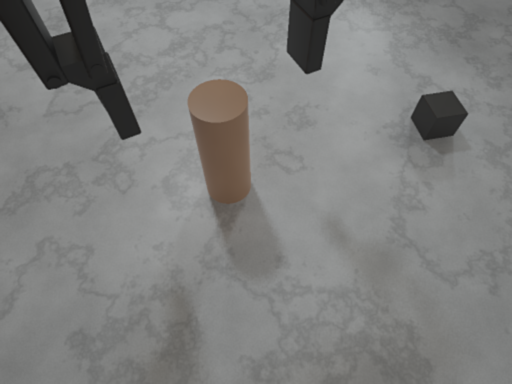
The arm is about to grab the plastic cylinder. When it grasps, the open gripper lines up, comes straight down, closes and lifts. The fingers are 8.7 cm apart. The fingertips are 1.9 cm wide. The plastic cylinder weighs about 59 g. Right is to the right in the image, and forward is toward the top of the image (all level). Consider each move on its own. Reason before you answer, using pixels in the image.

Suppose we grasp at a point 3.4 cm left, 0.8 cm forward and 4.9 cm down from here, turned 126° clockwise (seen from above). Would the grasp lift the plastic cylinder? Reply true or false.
Open fingertips: (151, 198) and (191, 92)
Their height above the table: 4.1 cm
Way in: clear.
Between the pads: nothing. They close 0.7 cm to the side of it.
Answer: false

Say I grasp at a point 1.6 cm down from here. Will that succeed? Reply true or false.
Open fingertips: (145, 140) and (292, 86)
Their height above the table: 7.5 cm
Way in: clear.
The fingers overlap it by 0.7 cm from their tips.
Width at the pads: 3.1 cm
Once gripped, the pads press on it head-on.
Weight: about 59 g
Center of mass: (224, 148), 0.2 cm horizontally from the middle of where it's gripped
The pads can hold that.
Answer: true

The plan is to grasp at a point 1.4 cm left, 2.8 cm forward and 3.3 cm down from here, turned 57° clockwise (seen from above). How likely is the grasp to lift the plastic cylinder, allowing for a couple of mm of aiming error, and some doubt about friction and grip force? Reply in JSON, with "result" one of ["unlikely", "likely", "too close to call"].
Open fingertips: (150, 74) and (265, 124)
Their height above the table: 5.8 cm
Way in: clear.
The fingers overlap it by 2.4 cm from their tips.
They only catch its edge, so the first finger pushes it aside.
Answer: {"result": "unlikely"}
